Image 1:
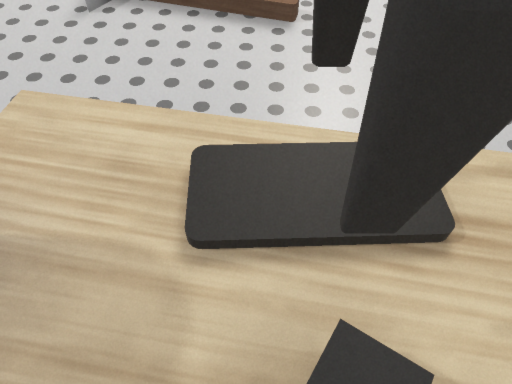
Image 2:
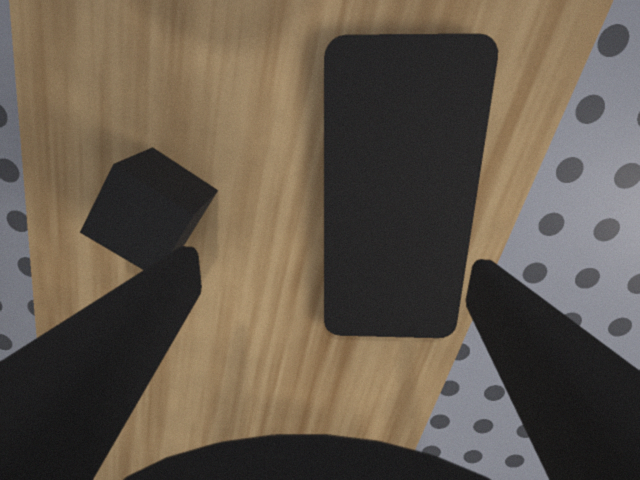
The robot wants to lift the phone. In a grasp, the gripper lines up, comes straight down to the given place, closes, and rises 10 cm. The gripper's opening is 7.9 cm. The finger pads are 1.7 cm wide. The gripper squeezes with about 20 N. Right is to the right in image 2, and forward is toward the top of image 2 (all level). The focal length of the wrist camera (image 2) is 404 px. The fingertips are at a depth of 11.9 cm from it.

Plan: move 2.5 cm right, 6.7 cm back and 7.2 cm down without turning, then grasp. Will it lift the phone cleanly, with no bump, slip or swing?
Yes.

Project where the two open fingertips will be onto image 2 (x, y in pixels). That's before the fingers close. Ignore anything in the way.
(306, 322) and (459, 330)

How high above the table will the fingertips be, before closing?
0.3 cm
